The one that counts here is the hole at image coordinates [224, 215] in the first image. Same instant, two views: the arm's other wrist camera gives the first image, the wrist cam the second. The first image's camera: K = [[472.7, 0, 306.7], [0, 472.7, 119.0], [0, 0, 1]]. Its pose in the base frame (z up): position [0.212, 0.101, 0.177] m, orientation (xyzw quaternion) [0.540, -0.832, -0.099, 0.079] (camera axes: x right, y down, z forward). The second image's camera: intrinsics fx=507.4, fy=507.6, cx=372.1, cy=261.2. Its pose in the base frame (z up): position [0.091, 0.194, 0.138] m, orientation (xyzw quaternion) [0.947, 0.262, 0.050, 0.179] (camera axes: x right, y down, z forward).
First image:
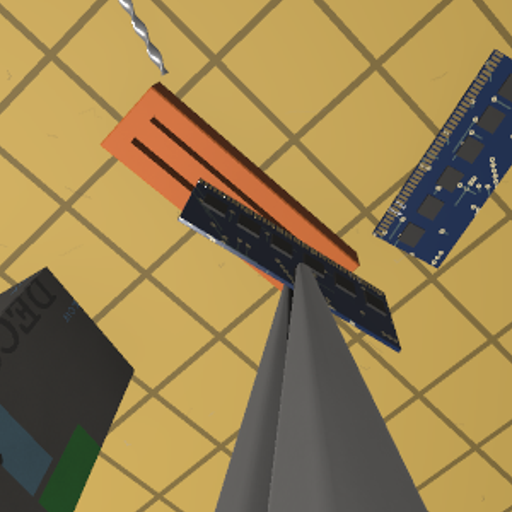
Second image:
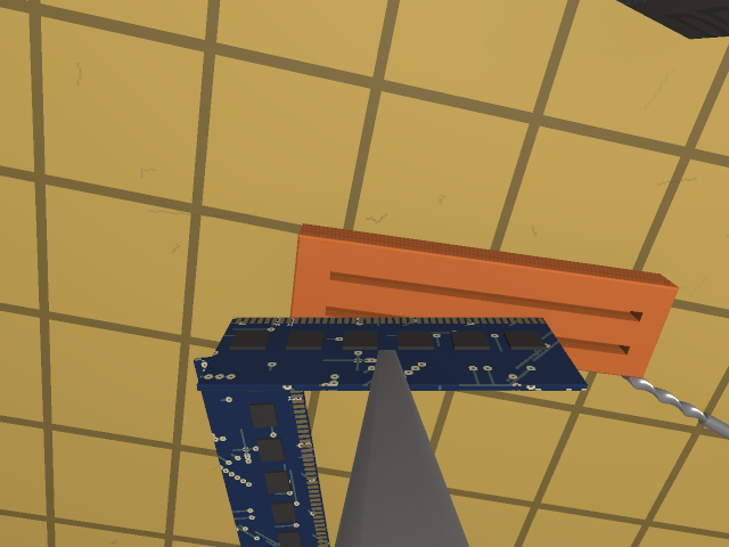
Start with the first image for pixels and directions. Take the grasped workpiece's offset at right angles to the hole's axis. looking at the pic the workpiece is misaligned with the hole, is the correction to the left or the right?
to the left

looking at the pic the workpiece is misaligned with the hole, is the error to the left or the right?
to the right

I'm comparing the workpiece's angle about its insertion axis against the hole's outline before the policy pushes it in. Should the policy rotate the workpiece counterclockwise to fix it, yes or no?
No.

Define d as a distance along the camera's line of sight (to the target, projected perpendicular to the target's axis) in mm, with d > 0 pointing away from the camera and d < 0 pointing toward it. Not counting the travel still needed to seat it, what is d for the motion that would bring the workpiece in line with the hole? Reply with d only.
-6

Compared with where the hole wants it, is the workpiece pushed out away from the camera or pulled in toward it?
Pushed out
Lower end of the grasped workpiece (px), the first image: (294, 238)
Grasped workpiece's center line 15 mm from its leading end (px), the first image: (294, 259)
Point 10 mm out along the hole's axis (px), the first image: (220, 227)
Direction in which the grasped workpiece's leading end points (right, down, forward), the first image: [-0.02, -0.25, 0.97]
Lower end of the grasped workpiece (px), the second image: (387, 319)
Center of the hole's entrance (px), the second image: (488, 296)
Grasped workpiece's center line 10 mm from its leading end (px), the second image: (389, 337)
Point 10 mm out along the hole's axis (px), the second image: (496, 313)
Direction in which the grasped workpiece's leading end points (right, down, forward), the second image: [0.00, -0.37, 0.93]
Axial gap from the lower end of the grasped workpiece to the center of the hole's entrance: 0 mm
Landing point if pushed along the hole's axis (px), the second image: (387, 319)
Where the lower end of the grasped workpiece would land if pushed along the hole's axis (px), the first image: (294, 238)
